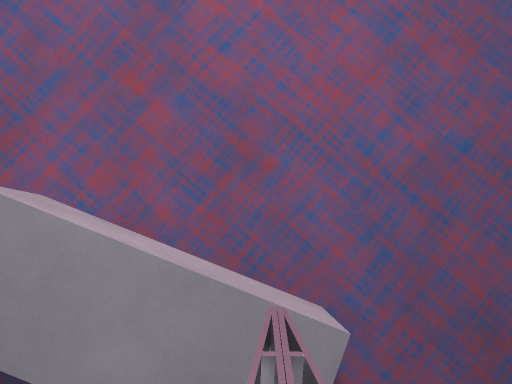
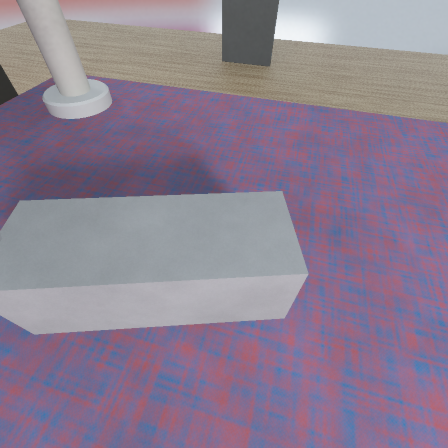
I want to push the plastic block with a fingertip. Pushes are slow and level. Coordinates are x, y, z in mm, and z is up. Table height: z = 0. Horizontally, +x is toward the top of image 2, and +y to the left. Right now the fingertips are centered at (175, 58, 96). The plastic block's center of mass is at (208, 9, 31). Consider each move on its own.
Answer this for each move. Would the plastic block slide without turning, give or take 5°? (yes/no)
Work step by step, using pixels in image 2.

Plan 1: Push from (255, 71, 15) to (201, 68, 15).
Center of mass: (158, 262)
Path: (96, 223) to (77, 282)
Looking along the push, its line passes 59 mm right of the center of mass.
Pushing on the right turns it counterclockwise.
Answer: no

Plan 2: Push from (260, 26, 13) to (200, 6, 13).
Center of mass: (158, 262)
Path: (152, 221) to (166, 286)
Looking along the push, its line passes 1 mm left of the center of mass.
That leaves almost no lever to turn it.
Answer: yes

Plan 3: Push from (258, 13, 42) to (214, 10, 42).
Center of mass: (158, 262)
Path: (162, 198) to (156, 244)
The line of the push goes through the center of mass.
That leaves almost no lever to turn it.
Answer: yes
